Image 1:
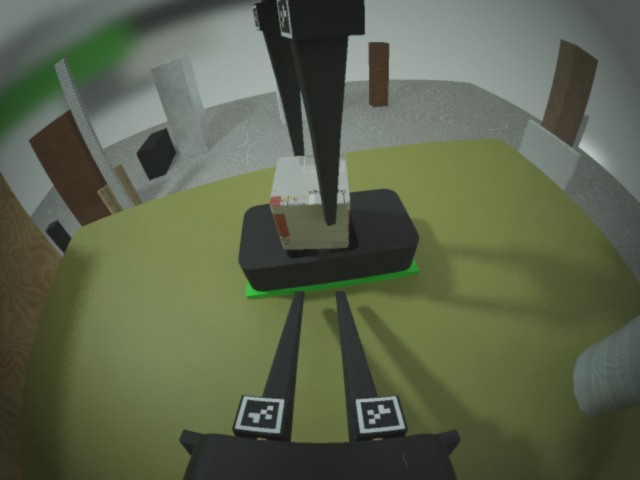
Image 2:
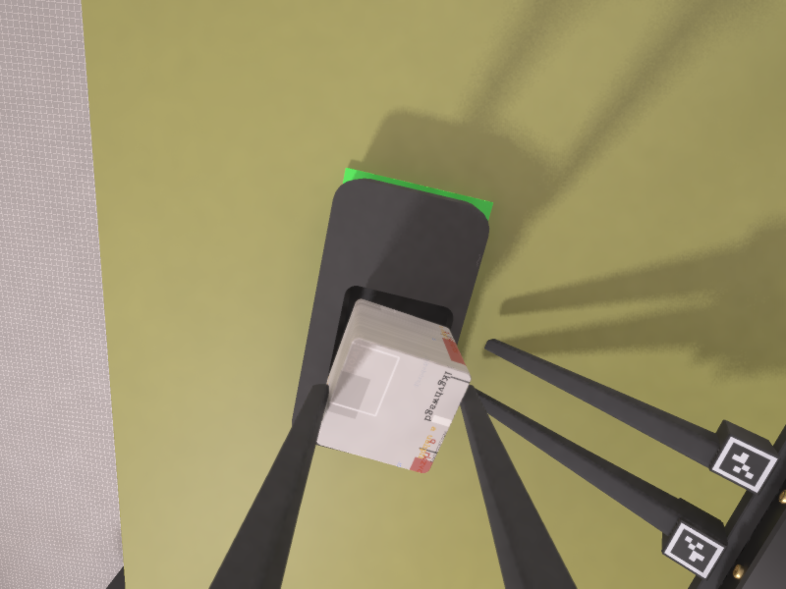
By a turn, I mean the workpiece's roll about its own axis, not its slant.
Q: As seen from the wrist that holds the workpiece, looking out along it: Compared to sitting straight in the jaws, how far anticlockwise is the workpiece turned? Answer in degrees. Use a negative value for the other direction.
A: -20.4
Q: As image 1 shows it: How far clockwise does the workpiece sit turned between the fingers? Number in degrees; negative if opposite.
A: +20.4
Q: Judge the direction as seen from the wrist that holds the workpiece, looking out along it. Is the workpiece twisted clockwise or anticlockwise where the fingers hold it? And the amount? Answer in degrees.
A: Clockwise, 20.4°
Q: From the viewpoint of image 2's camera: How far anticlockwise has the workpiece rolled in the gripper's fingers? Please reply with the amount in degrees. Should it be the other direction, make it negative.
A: -20.4
